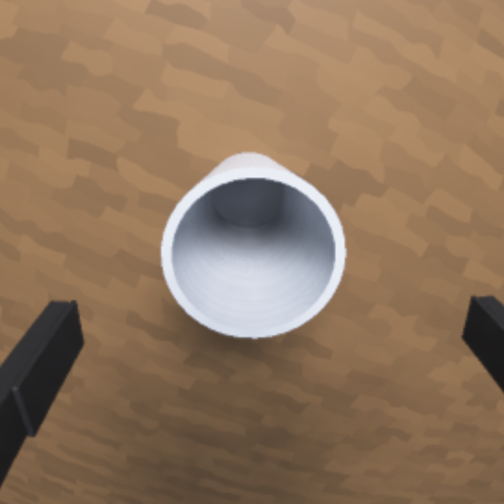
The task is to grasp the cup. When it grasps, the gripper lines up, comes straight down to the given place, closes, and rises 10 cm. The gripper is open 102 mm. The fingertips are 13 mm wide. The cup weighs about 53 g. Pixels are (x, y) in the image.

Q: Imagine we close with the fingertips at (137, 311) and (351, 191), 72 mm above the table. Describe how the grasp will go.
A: It's held firmly, and lifts cleanly.
